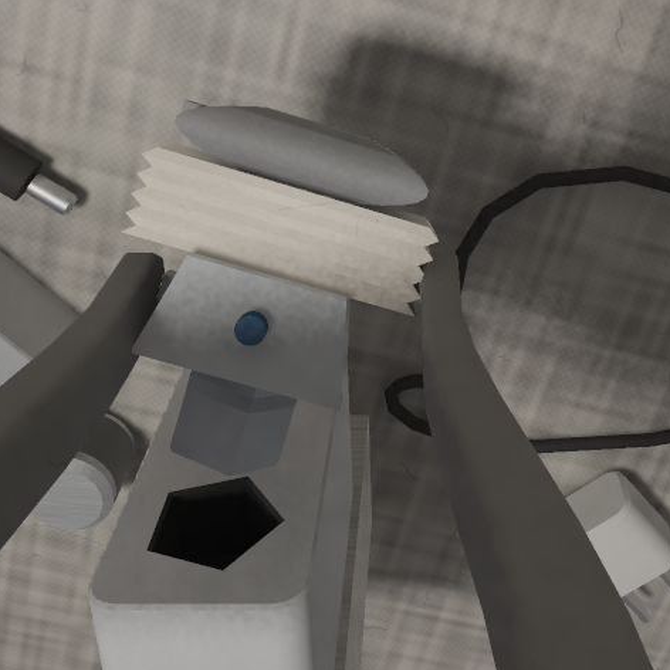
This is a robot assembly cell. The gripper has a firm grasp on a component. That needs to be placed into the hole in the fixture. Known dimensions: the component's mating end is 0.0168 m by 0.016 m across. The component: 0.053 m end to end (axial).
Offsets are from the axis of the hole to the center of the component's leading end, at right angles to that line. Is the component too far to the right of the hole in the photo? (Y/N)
Y
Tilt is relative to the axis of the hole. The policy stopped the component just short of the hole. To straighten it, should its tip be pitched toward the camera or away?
Its tip should be pitched away from the camera.
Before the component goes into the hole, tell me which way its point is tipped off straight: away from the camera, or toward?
Toward
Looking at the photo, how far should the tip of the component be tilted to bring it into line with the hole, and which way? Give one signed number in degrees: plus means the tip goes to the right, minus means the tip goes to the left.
21°
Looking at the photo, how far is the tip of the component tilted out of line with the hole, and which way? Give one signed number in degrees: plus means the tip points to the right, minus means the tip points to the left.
-21°
